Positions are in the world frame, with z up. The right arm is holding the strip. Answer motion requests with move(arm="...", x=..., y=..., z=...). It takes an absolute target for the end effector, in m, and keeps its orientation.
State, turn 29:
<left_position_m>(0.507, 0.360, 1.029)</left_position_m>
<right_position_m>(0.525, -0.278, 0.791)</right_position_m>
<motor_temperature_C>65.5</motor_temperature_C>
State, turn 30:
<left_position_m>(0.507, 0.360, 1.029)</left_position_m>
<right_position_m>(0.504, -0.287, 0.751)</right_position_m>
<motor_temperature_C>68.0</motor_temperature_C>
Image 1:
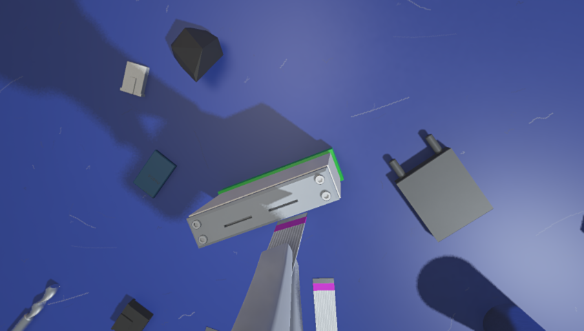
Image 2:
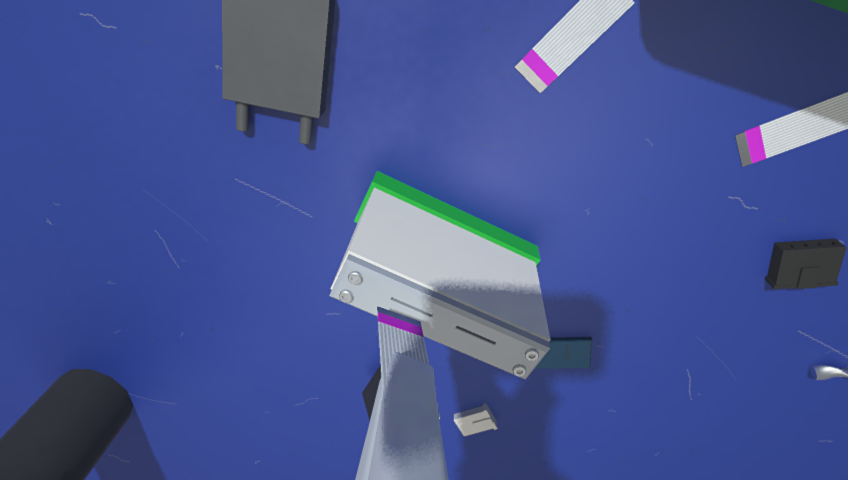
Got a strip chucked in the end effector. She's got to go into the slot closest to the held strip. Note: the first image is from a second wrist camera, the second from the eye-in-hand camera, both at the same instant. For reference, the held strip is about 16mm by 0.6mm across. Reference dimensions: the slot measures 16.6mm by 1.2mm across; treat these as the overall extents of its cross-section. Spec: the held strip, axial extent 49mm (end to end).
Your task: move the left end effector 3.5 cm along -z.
move(arm="left", x=0.507, y=0.360, z=0.994)
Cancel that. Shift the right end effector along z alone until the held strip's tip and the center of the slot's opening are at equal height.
move(arm="right", x=0.504, y=-0.287, z=0.738)
